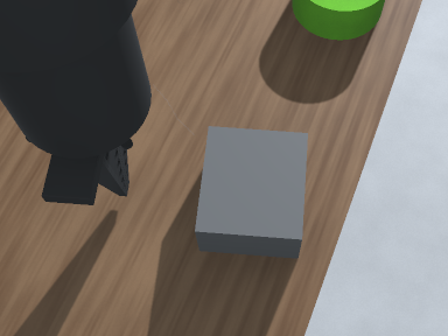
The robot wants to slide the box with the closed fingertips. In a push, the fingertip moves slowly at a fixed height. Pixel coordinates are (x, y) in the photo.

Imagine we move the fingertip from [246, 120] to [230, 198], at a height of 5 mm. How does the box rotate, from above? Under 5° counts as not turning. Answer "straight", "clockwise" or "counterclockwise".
counterclockwise
